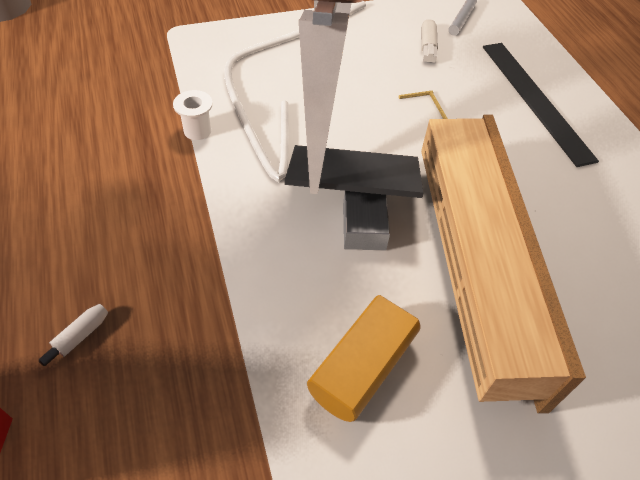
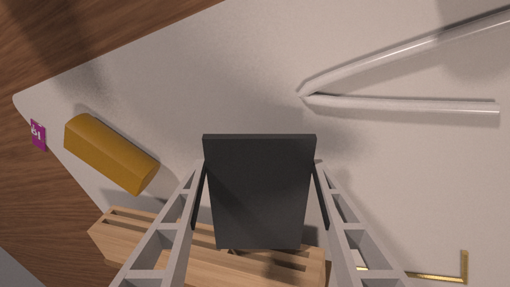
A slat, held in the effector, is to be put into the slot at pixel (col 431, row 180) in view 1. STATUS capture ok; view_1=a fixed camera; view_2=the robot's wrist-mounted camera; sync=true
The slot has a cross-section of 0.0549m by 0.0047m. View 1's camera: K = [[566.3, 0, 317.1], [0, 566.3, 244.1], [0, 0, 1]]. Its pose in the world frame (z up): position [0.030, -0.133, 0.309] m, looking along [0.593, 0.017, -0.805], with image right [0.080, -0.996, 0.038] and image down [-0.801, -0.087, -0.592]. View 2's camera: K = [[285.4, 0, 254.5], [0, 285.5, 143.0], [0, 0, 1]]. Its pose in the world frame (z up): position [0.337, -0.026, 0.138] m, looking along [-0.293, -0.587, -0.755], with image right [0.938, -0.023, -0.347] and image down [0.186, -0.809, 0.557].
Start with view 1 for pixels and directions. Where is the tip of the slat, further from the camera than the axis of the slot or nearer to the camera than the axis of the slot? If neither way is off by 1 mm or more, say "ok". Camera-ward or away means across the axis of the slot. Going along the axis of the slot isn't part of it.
nearer
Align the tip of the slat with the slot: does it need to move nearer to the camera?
no
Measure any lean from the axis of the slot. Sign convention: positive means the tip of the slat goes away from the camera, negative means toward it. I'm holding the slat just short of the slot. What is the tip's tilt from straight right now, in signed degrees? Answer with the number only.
-6
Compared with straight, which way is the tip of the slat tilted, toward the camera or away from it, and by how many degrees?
Toward the camera, 6°
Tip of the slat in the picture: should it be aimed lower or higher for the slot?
higher
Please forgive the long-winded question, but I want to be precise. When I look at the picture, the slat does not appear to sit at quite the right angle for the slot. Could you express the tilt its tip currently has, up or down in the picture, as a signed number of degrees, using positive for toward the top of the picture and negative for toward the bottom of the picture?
-6°
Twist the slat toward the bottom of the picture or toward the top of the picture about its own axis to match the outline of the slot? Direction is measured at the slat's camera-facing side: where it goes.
down
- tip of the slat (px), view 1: (420, 176)
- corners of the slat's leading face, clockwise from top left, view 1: (418, 156), (423, 192), (422, 198), (417, 161)
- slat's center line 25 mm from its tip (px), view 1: (382, 172)
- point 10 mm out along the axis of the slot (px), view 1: (417, 180)
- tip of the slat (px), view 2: (258, 246)
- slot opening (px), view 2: (269, 246)
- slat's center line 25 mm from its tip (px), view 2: (258, 221)
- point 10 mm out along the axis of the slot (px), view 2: (267, 237)
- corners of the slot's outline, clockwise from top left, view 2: (235, 236), (309, 252), (308, 258), (232, 241)
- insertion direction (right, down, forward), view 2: [0.15, 0.83, 0.54]
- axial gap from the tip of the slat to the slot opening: 10.2 mm
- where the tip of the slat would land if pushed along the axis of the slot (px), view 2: (260, 255)
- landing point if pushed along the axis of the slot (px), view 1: (435, 176)
